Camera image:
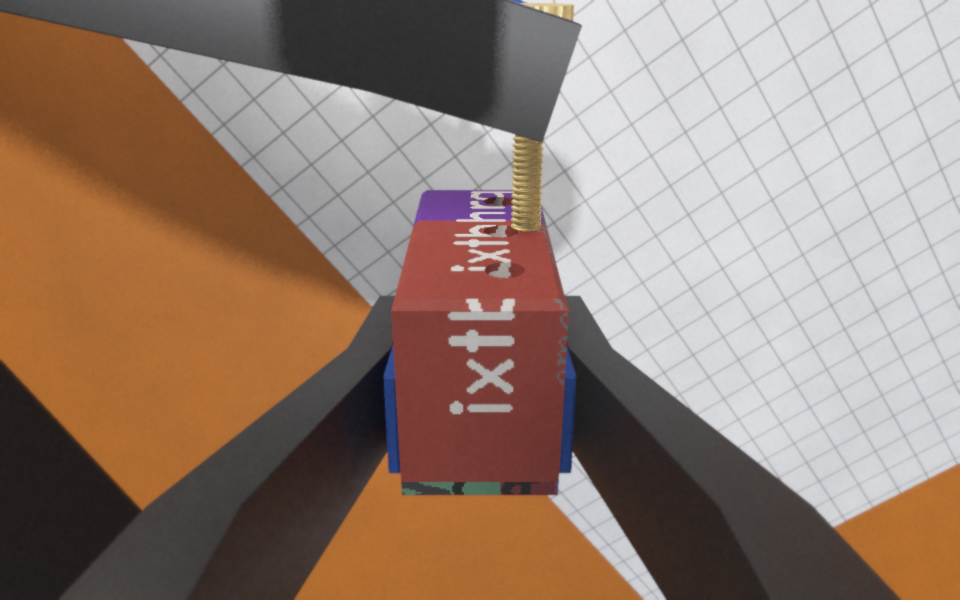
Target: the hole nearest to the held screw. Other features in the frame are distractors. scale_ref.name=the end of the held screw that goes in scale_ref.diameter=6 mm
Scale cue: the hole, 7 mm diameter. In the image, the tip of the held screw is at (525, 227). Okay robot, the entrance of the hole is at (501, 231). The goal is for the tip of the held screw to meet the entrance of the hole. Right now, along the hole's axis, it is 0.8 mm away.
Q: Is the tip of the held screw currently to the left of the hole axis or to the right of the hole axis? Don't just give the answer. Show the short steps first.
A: Tip at (525, 227), hole at (501, 231)
Gap along the axis ≈ 0.8 mm
Pushed straight in, it lands at (525, 231)
Its miss has a component of 24.1 px right
Scale that way ≈ 5.09 px/mm
Offset = 24.1 / 5.09 = 4.7 mm
So: Right
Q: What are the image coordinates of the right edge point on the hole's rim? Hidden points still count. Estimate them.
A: (519, 231)
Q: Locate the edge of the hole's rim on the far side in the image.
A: (502, 225)
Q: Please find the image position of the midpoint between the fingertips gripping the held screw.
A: (553, 73)
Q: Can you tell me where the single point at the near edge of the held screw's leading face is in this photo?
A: (526, 232)
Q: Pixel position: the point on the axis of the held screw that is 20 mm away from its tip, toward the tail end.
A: (528, 124)
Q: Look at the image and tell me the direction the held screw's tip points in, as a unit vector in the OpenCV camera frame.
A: [0.00, 0.91, 0.42]
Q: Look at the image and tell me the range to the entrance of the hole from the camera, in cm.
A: 14.1 cm
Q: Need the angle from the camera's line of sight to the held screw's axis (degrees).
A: 71
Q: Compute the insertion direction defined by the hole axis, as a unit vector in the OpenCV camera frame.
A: [0.00, 0.91, 0.42]
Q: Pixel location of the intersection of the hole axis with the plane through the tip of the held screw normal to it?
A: (501, 227)
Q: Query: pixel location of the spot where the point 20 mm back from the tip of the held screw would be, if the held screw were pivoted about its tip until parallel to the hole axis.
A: (528, 124)
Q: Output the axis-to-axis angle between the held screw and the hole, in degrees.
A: 0
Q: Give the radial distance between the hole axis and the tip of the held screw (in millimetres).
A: 4.7
